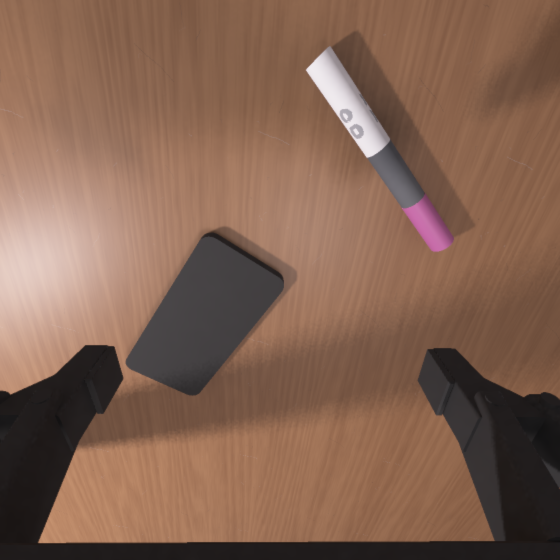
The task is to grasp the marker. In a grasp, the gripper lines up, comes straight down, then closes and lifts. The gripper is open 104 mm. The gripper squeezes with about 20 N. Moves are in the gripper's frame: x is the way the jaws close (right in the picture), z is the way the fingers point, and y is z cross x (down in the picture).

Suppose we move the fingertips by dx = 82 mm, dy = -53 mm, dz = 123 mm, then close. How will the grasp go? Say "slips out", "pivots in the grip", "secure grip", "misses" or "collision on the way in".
secure grip

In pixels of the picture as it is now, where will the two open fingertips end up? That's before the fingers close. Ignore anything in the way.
(323, 156) and (491, 160)

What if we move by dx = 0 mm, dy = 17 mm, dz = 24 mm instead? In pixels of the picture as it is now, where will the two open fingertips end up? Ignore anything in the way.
(152, 353) and (390, 355)

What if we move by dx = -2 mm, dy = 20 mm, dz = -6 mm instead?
(119, 417) and (410, 418)

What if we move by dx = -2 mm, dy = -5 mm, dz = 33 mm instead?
(147, 299) and (388, 302)

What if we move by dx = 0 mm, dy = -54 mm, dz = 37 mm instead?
(131, 178) and (415, 184)
